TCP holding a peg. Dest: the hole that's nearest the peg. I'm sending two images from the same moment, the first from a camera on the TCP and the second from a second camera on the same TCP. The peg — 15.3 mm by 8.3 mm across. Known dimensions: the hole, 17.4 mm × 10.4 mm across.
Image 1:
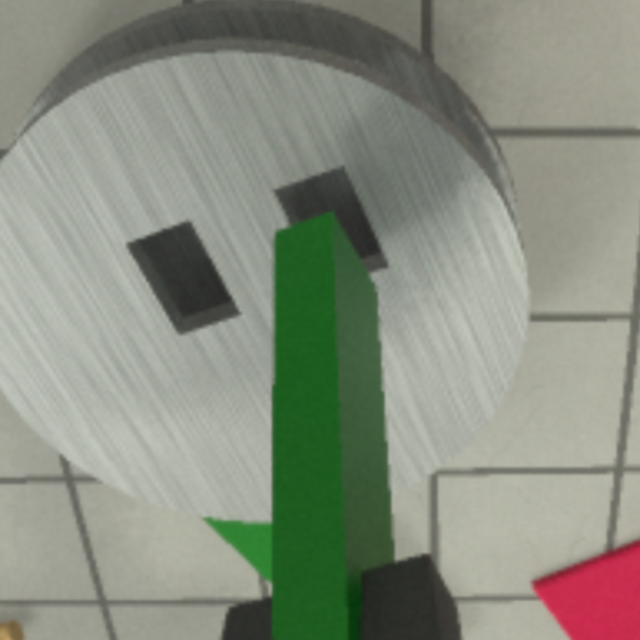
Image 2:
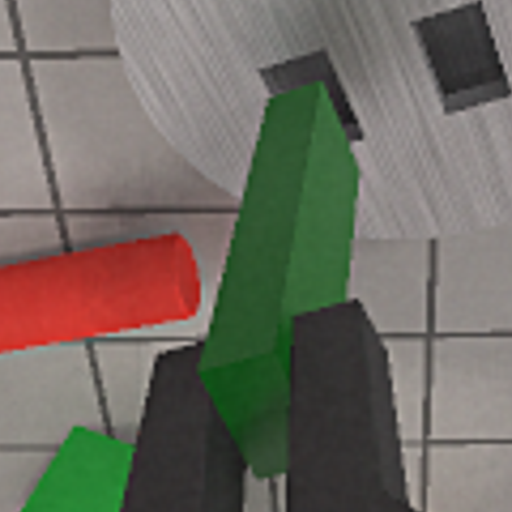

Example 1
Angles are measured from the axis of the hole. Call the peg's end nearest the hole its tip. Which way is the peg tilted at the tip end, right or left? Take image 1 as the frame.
Left
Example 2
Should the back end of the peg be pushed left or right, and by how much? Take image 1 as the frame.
Left, 5°
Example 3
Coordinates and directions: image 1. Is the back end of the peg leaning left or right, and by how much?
Right, 5°
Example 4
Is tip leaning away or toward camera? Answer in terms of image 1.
toward
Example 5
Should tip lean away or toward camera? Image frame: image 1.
away
